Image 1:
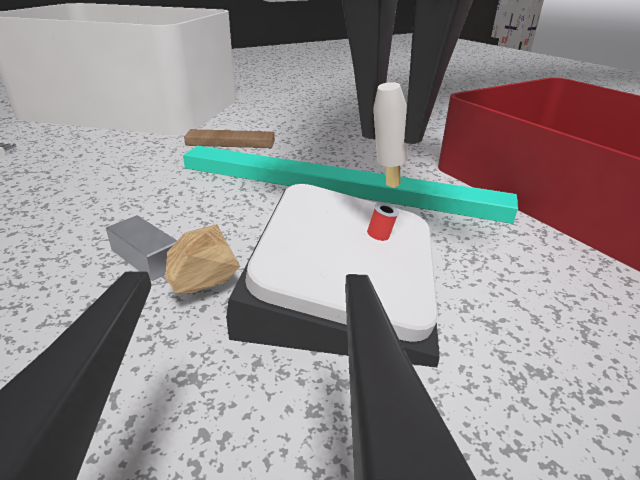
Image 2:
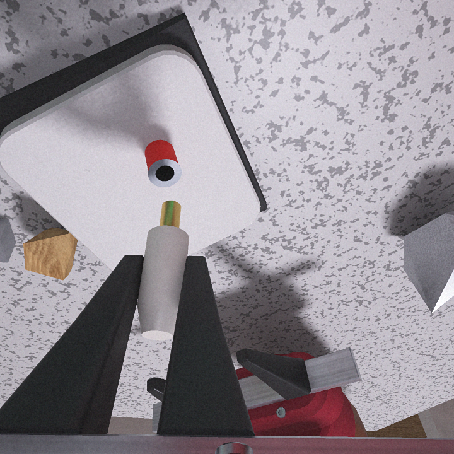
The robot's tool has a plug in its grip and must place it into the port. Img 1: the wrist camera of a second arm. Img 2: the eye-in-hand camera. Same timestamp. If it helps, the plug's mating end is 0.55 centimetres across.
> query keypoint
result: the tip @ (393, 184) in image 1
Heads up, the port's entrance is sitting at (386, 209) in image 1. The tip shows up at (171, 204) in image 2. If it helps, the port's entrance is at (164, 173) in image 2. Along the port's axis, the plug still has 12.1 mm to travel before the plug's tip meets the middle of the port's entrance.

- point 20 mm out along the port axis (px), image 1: (402, 164)
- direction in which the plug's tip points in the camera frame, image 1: [0.14, 0.78, 0.61]
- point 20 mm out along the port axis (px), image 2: (175, 215)
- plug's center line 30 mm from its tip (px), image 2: (160, 303)
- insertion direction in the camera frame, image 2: [-0.26, -0.66, 0.70]
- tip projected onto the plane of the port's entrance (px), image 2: (165, 179)
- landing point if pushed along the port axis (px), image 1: (384, 211)
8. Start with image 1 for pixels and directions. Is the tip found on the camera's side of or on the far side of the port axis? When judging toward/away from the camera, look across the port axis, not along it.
camera's side
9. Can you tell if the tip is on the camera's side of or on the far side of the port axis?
camera's side
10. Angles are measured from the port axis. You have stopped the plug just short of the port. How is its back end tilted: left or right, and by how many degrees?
Left, 18°
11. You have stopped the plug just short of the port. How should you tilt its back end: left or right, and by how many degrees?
Right, 18°
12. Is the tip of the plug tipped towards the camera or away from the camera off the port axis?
away
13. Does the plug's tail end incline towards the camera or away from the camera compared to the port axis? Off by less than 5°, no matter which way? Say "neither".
towards
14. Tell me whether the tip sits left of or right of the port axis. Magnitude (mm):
left, 1 mm
